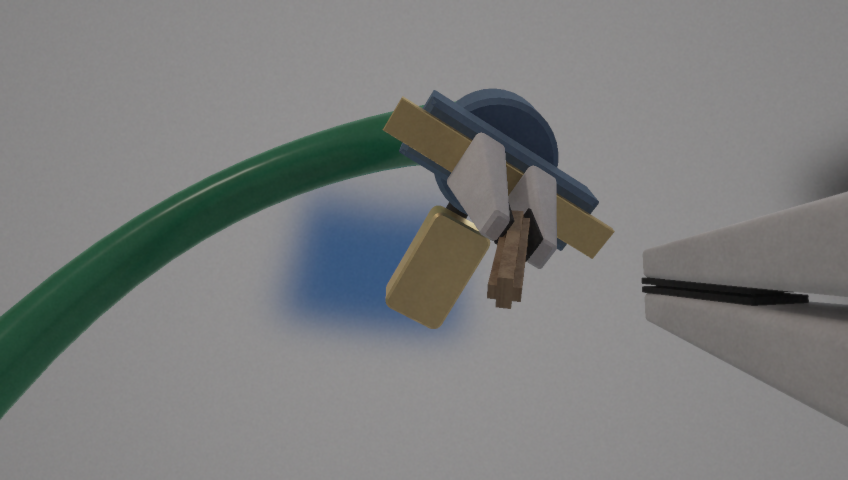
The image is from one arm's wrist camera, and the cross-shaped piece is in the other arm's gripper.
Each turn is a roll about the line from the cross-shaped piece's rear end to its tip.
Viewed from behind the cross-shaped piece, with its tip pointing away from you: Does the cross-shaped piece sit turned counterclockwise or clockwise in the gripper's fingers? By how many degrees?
Clockwise, 31 degrees
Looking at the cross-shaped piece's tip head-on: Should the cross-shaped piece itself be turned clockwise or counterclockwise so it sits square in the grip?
Clockwise
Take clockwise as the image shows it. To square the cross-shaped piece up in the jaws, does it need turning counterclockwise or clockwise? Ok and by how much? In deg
Clockwise, 31 degrees
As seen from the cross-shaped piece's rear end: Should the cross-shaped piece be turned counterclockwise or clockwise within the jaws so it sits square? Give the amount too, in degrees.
Counterclockwise, 31 degrees
